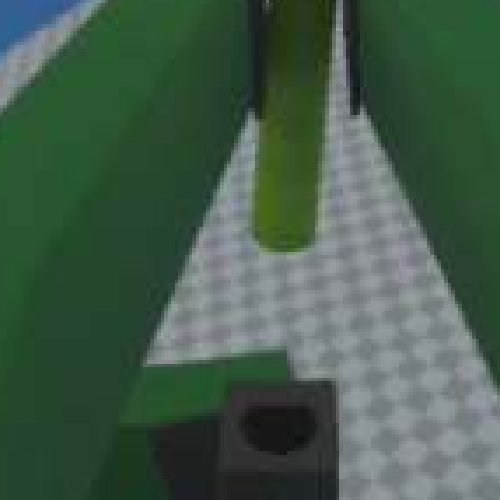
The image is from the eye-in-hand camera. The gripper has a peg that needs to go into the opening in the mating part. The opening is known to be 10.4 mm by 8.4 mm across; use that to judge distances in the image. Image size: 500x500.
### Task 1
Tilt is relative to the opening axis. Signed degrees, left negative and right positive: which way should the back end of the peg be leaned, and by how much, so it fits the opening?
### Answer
-4.9°
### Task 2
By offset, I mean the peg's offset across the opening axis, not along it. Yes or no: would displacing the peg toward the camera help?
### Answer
Yes
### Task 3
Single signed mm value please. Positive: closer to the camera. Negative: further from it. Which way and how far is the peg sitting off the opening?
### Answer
-6.5
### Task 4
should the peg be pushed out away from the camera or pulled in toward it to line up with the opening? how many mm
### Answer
pulled in toward the camera, 6.5 mm
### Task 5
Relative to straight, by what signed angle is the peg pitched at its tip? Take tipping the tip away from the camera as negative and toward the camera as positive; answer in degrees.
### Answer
+3.6°
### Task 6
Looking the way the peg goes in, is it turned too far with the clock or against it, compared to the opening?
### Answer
With it
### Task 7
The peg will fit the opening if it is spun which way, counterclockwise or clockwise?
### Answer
counterclockwise
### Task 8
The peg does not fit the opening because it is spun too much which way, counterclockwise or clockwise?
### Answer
clockwise
